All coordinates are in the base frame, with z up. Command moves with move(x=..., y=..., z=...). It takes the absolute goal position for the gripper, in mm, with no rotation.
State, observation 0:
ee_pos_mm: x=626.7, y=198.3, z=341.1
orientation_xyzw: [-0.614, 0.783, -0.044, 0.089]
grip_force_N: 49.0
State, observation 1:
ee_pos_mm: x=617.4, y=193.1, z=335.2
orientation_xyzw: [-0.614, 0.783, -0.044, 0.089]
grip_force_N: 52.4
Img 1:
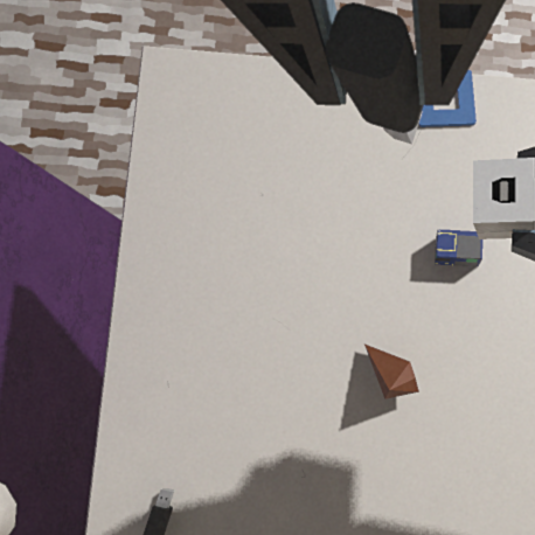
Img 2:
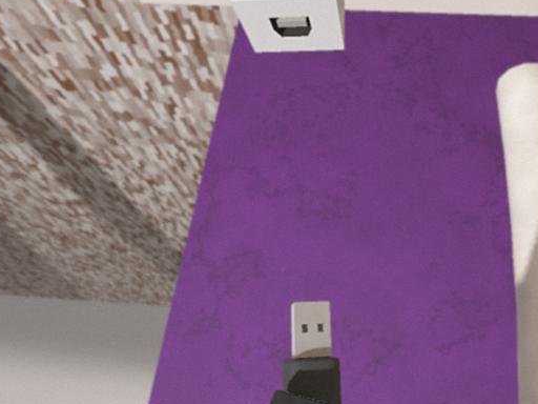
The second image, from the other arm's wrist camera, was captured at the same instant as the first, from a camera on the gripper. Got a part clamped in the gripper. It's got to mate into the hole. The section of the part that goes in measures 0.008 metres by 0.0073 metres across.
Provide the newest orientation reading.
[-0.614, 0.783, -0.044, 0.089]
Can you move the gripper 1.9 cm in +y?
move(x=617.4, y=212.1, z=335.2)
